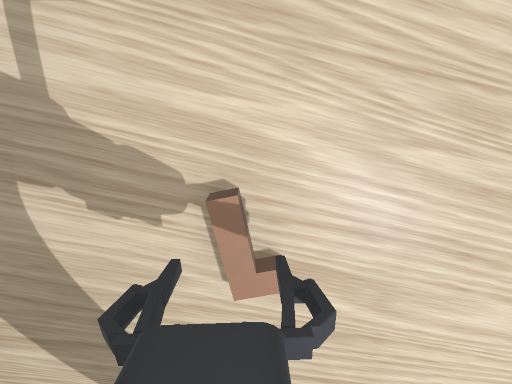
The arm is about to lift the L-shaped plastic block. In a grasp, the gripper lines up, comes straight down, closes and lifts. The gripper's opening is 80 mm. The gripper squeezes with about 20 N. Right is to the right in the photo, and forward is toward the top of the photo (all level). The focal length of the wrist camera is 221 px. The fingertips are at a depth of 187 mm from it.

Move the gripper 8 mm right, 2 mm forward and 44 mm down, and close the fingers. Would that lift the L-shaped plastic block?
Yes.

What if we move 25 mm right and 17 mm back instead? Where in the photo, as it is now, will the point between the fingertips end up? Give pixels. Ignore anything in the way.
(257, 280)

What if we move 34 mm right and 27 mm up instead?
(270, 286)

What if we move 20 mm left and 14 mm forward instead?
(203, 249)
